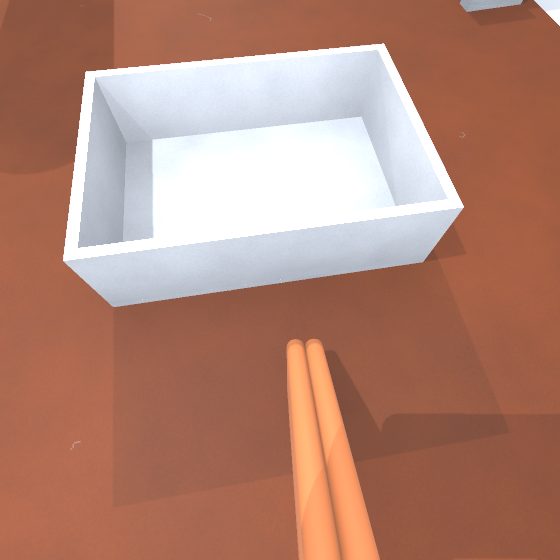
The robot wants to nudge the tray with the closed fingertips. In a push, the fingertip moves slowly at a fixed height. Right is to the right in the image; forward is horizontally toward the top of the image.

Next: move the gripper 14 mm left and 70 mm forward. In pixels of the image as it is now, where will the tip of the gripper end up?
(266, 204)

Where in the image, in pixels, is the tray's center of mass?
(256, 177)

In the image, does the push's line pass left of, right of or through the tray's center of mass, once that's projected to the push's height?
Through it

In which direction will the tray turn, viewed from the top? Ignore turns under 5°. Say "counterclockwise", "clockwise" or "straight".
straight
